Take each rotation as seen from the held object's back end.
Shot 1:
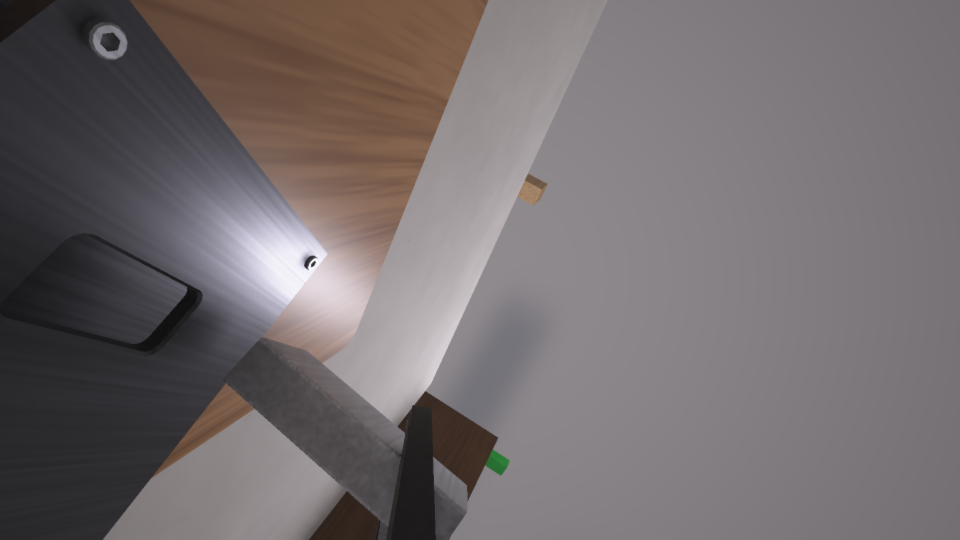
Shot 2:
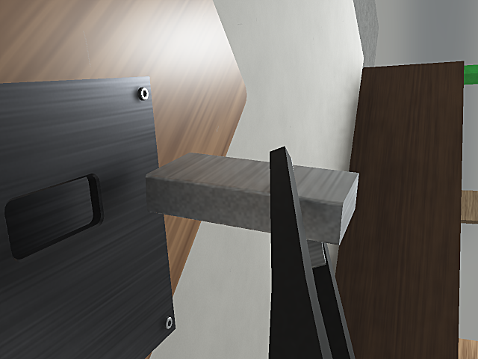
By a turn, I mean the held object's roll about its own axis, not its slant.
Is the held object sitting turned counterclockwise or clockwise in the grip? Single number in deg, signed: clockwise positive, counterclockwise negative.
+28.4
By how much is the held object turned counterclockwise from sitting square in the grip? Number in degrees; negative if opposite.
-28.4
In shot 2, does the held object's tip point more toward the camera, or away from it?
Away
